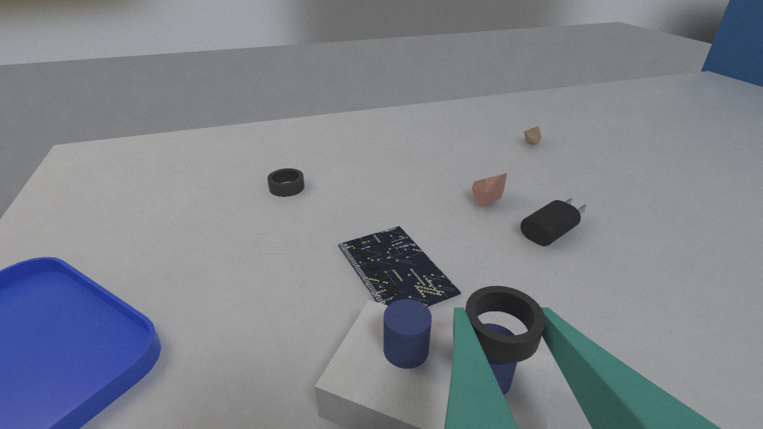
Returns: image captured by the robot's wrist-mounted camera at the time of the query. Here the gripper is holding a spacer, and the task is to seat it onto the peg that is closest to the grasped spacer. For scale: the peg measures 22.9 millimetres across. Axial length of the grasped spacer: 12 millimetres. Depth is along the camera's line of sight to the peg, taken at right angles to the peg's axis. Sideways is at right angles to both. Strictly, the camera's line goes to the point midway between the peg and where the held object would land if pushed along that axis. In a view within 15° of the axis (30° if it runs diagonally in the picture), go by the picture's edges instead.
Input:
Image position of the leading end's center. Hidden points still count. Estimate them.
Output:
(500, 331)
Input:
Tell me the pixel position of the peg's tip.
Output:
(493, 343)
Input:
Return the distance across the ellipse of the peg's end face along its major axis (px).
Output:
54
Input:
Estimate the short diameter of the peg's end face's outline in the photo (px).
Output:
39
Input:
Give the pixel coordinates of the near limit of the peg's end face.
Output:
(489, 363)
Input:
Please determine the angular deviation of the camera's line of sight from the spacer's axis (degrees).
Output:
43
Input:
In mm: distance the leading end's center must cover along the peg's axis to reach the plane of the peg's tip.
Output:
7.2 mm
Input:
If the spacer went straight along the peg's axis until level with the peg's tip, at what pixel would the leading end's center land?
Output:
(498, 342)
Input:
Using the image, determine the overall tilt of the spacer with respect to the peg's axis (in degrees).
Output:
0
